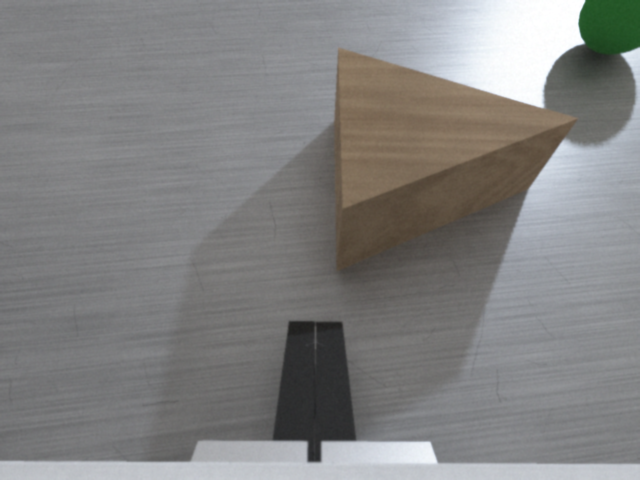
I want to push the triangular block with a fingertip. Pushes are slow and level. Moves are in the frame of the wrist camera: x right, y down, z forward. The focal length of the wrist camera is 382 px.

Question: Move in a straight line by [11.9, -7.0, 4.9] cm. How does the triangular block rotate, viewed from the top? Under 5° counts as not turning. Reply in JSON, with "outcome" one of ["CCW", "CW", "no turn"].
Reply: {"outcome": "no turn"}

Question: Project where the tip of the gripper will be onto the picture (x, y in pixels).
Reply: [611, 136]
